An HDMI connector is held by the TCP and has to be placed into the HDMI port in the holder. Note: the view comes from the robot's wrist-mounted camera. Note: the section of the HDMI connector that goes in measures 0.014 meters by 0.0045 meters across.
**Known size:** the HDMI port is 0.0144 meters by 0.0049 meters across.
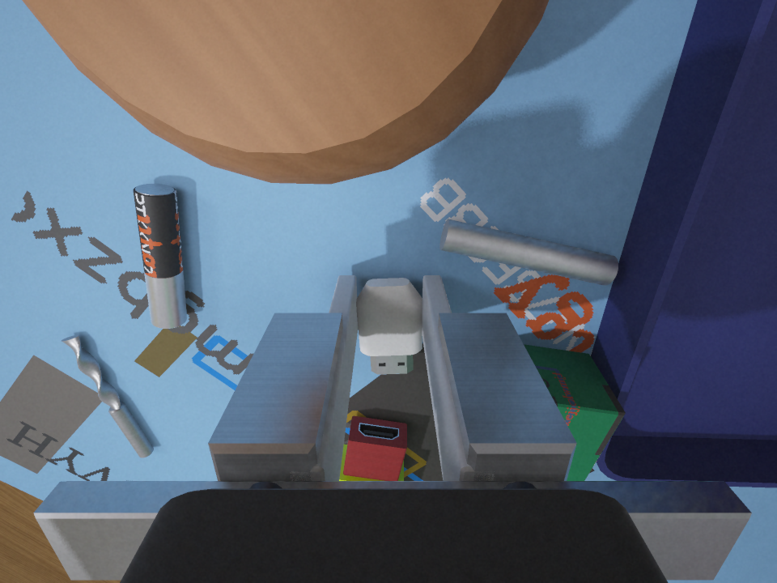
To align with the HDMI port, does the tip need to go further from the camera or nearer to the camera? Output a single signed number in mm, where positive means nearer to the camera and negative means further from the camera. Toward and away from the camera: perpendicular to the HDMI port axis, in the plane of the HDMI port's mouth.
0
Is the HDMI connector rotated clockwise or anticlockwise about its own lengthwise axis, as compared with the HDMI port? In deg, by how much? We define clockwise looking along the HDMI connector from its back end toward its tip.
2 degrees anticlockwise
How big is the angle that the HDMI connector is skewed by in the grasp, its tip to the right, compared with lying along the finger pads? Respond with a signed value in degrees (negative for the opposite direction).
3
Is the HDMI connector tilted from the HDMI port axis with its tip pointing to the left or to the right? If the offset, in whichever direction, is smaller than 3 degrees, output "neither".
Right
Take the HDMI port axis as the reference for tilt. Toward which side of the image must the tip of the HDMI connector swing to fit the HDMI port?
Left
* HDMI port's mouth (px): [378, 431]
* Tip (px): [392, 370]
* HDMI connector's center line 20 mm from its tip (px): [389, 319]
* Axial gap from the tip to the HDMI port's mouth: 30 mm
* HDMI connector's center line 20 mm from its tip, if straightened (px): [402, 321]
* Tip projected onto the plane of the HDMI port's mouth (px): [378, 431]
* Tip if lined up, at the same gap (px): [392, 370]
